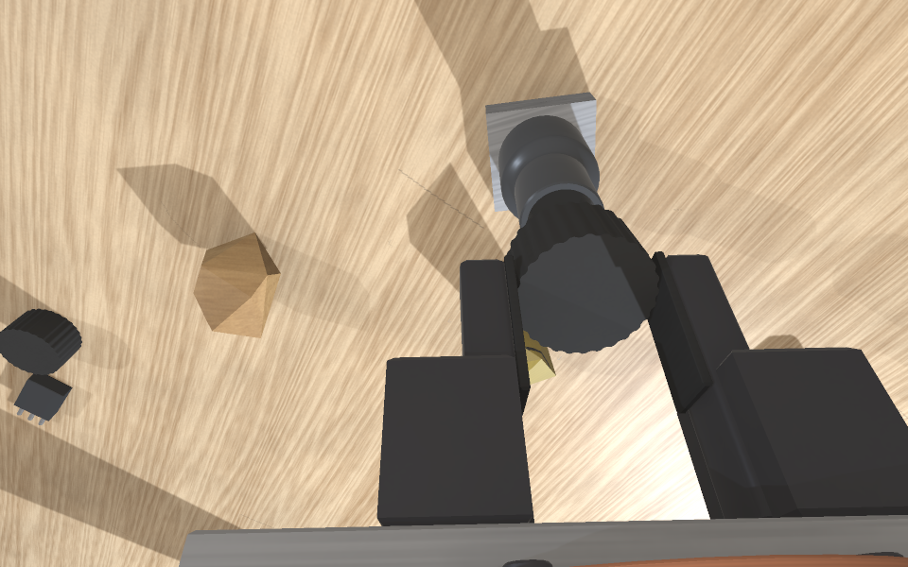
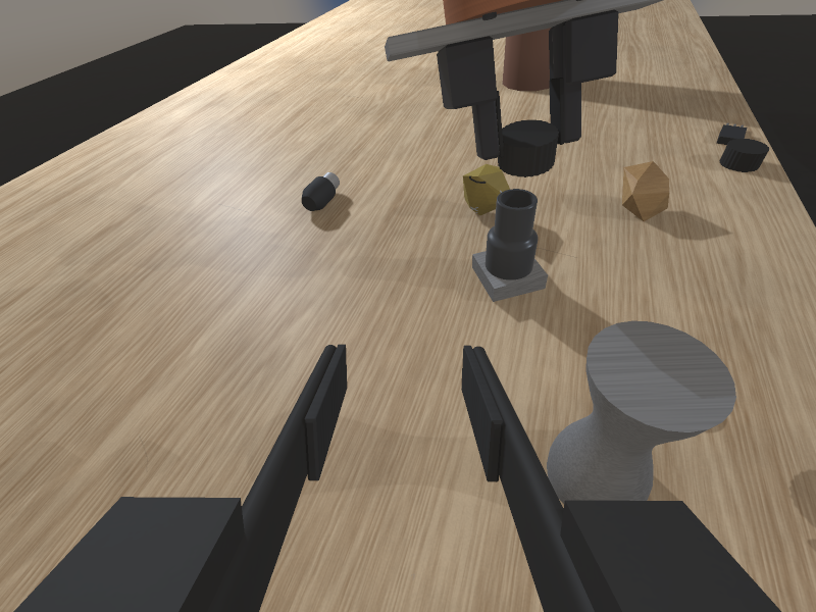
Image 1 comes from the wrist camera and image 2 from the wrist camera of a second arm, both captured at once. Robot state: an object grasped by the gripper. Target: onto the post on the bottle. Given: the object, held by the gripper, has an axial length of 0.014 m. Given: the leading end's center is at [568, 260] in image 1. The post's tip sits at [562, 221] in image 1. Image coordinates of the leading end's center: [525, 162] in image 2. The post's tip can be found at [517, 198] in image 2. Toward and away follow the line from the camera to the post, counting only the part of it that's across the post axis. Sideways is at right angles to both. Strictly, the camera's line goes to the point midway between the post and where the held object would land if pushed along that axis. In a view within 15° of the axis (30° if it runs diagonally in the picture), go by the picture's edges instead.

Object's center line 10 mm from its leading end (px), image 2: [527, 141]
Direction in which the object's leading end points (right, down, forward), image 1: [-0.01, -0.52, 0.85]
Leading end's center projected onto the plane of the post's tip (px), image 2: [520, 199]
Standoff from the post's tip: 1.93 cm
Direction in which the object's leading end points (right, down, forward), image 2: [0.14, 0.66, 0.74]
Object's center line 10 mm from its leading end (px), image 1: [581, 287]
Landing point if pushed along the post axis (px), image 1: [555, 217]
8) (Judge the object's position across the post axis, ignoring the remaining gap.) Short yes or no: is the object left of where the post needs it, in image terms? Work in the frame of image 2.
No
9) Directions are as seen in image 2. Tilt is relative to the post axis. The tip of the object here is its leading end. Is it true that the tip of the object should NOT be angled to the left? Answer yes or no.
no
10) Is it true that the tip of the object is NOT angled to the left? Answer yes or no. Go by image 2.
yes
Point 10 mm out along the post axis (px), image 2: [519, 180]
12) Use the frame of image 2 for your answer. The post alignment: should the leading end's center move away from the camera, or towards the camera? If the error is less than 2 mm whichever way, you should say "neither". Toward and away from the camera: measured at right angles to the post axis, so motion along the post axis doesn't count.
neither
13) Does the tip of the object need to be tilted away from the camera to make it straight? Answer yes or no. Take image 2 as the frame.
no
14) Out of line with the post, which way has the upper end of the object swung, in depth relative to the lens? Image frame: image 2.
Toward the lens
